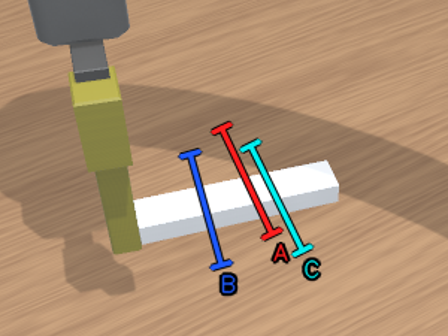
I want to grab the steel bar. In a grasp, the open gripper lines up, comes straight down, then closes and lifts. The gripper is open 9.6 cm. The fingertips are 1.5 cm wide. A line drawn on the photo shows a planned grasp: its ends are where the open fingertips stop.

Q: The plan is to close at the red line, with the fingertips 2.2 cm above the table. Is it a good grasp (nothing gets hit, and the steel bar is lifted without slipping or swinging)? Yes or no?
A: No
